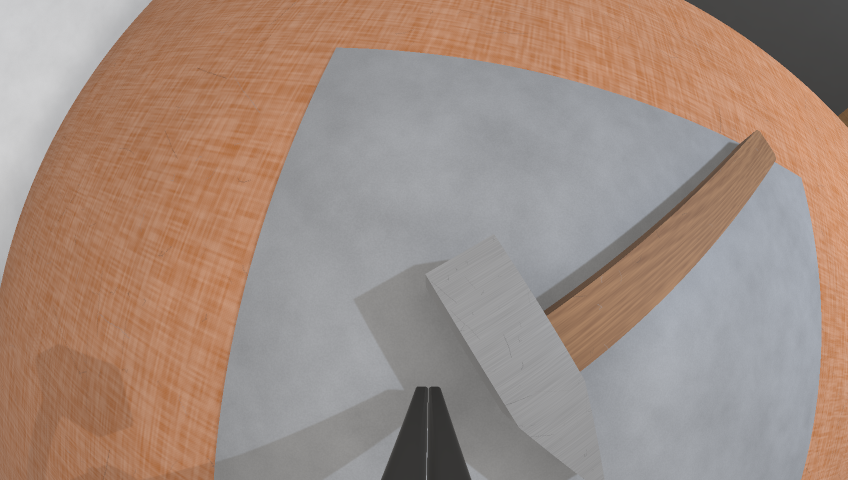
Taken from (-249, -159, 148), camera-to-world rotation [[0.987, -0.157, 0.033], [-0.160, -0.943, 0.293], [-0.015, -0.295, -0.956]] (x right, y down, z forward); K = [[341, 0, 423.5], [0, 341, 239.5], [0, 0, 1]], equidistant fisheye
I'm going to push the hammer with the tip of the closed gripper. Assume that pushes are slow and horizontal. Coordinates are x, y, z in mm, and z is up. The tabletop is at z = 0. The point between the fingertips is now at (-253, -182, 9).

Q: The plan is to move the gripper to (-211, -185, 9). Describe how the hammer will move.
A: It slides, and turns counterclockwise by about 10° (seen from above).

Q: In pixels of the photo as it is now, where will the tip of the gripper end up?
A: (529, 385)
